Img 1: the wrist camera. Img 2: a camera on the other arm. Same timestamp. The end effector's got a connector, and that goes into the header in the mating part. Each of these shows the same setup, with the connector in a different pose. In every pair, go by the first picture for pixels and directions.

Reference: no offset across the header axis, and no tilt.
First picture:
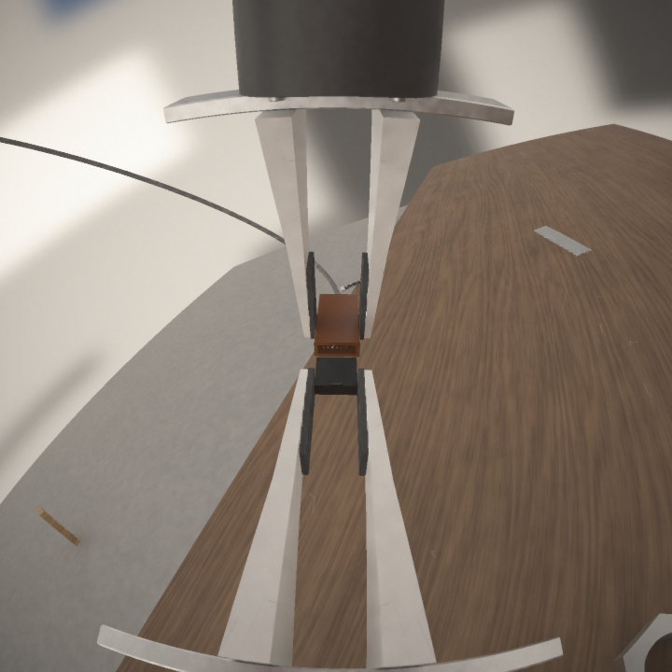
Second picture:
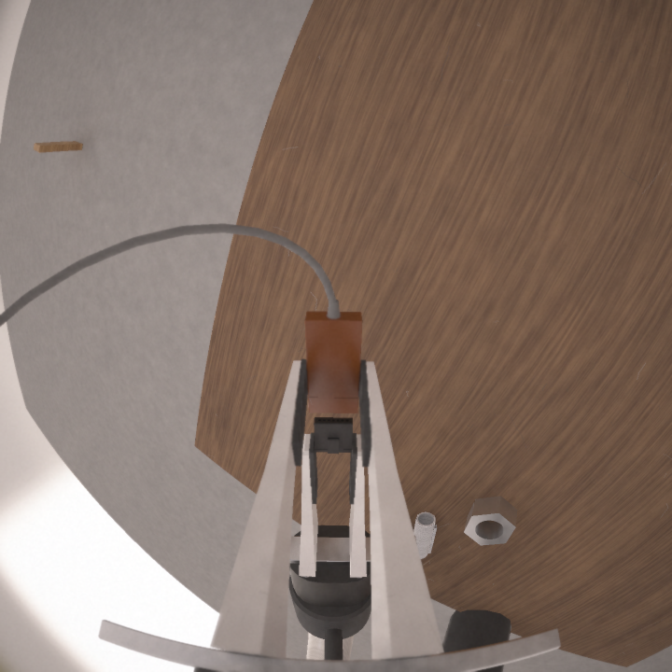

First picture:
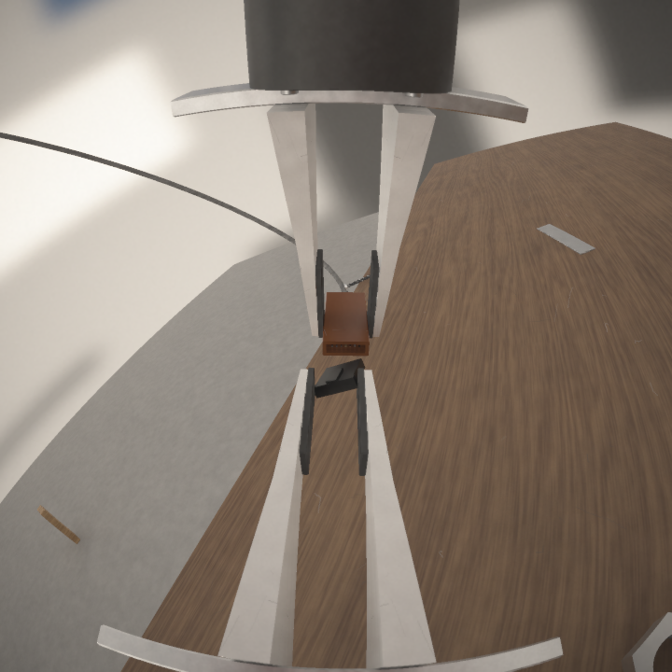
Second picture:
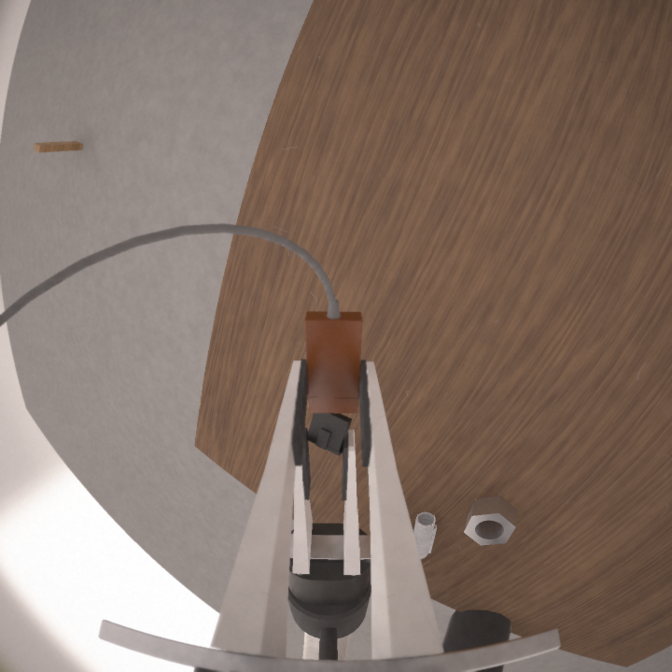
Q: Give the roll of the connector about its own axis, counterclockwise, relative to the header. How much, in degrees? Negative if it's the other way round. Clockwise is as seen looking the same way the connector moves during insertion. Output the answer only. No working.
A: 27
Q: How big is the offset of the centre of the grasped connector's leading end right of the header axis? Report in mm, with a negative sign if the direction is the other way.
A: 0.0
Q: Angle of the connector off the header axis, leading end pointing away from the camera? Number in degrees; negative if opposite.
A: 14
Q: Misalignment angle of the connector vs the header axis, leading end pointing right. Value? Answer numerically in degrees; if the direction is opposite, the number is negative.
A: 14
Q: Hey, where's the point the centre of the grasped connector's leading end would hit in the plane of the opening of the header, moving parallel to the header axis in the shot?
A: (345, 356)
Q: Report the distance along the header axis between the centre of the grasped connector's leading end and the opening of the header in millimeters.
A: 7.1 mm
